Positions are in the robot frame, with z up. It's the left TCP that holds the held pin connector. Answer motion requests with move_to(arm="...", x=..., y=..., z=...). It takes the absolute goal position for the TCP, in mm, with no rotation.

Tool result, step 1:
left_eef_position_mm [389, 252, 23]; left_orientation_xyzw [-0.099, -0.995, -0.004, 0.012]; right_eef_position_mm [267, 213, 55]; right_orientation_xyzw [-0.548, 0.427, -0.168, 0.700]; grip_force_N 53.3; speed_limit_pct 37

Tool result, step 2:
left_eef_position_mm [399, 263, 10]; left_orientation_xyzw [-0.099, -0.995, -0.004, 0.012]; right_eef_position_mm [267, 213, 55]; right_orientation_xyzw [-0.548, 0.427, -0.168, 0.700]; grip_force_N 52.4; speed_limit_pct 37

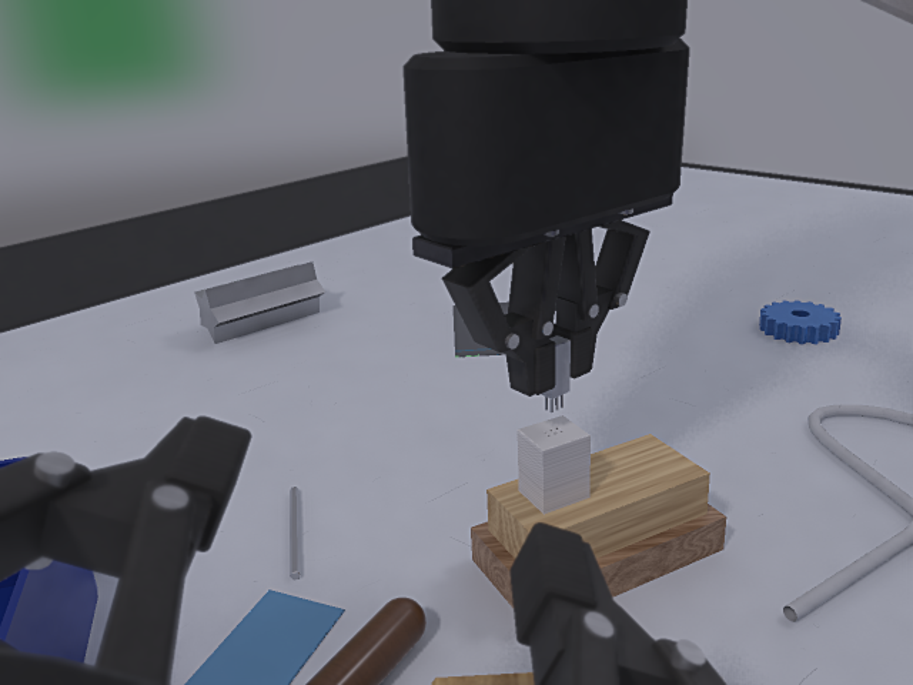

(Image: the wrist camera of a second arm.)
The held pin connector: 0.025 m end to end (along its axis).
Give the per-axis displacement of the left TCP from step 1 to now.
[10, 11, -13]
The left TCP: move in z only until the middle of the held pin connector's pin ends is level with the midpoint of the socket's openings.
move_to(arm="left", x=399, y=263, z=1)
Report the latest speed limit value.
37%
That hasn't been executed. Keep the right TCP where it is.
move_to(arm="right", x=267, y=213, z=55)
